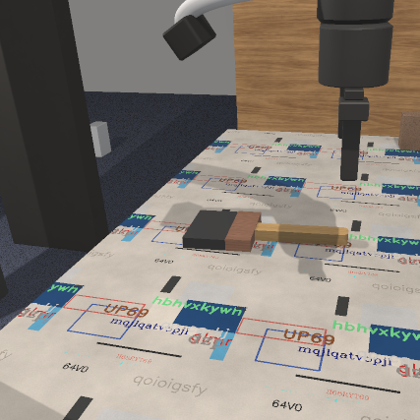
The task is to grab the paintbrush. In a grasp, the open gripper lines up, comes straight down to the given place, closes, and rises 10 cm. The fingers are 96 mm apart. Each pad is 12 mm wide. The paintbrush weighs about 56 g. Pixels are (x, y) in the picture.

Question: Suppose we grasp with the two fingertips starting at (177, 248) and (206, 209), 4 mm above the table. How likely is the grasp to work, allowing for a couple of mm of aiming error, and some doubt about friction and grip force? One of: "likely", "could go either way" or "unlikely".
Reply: could go either way
